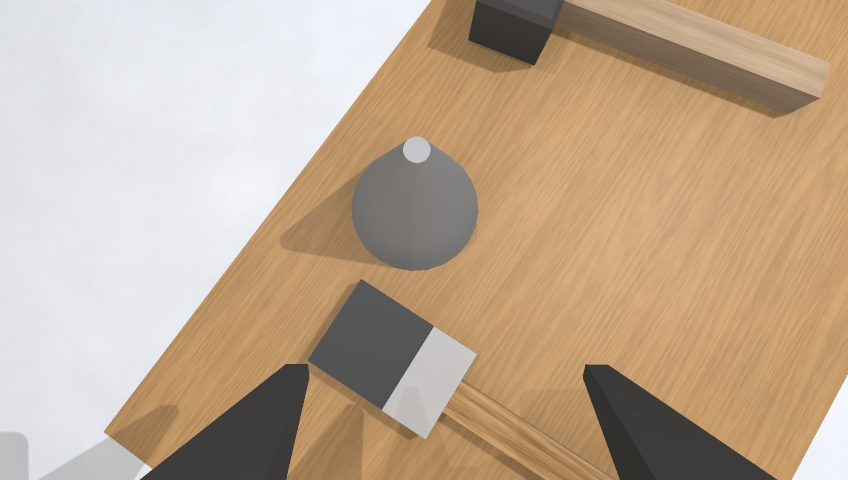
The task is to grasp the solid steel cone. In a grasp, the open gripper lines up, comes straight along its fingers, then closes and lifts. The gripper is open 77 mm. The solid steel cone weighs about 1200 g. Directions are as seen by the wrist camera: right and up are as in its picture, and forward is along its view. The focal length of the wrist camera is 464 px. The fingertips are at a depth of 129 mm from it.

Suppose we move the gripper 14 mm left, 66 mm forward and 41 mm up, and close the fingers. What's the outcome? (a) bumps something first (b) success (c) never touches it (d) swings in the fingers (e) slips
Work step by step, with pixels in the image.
Open fingertips: (314, 228) and (497, 230)
Their height above the table: 61 mm
Way in: clear.
Between the pads: nothing. They close 6 mm short of it.
Answer: c

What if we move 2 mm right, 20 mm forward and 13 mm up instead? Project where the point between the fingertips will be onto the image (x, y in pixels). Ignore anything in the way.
(452, 312)

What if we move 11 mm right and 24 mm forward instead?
(476, 349)

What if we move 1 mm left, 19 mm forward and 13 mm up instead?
(440, 314)

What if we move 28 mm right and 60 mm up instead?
(547, 154)

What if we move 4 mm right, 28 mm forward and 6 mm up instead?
(454, 328)

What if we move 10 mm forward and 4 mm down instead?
(445, 372)

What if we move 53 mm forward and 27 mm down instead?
(440, 402)
